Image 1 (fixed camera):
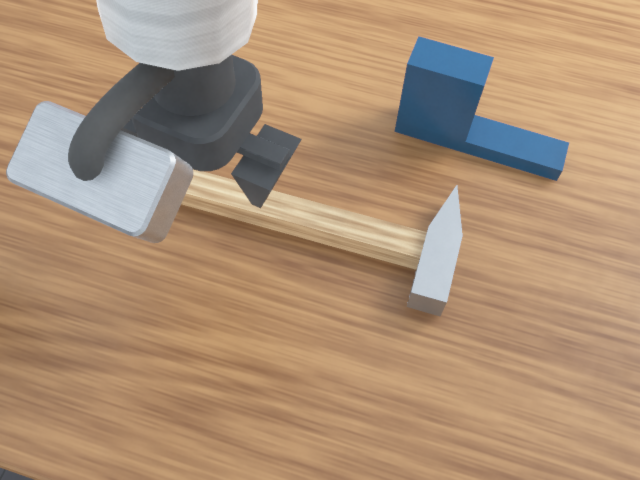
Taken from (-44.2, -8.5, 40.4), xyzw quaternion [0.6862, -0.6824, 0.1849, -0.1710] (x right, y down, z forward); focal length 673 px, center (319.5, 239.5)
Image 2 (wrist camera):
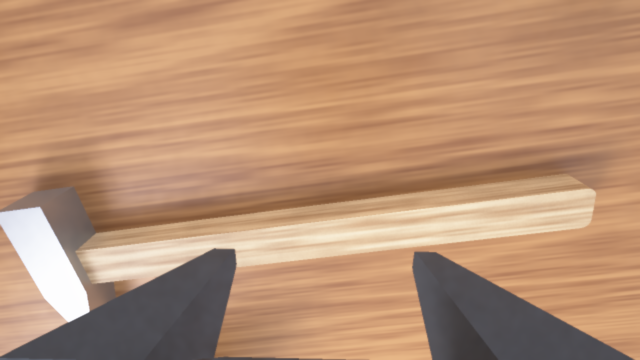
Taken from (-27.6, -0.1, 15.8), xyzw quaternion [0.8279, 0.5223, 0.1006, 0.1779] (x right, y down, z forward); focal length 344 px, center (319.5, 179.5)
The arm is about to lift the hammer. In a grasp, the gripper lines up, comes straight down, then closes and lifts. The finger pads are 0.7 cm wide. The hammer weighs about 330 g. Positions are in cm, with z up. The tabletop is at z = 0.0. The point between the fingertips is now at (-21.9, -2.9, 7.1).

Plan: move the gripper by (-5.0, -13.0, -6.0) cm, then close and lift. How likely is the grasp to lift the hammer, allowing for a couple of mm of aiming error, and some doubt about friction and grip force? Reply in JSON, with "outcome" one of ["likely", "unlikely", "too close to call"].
{"outcome": "likely"}

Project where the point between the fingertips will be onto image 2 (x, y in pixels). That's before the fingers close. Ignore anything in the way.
(39, 198)

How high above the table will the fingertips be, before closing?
1.1 cm
